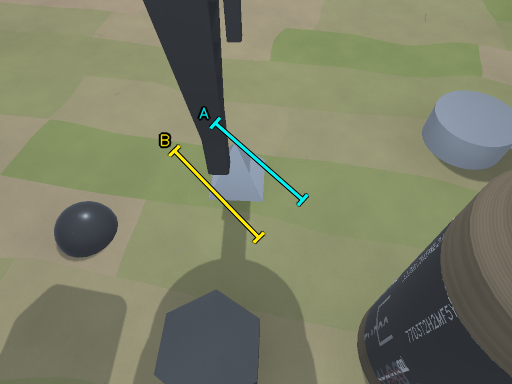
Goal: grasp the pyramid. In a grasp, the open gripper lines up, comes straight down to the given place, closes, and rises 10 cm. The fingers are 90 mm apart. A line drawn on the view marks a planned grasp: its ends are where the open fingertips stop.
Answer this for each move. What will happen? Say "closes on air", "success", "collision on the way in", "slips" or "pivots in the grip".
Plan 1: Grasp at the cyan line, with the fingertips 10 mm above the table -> slips
